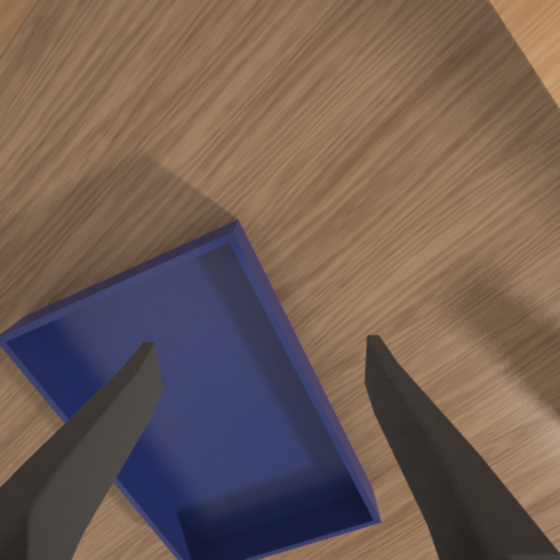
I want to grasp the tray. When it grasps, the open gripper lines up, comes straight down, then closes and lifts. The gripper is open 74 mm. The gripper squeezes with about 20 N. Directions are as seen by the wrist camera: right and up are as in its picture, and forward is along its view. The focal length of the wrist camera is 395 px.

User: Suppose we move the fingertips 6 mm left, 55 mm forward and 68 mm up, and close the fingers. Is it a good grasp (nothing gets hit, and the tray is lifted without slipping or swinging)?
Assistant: No.
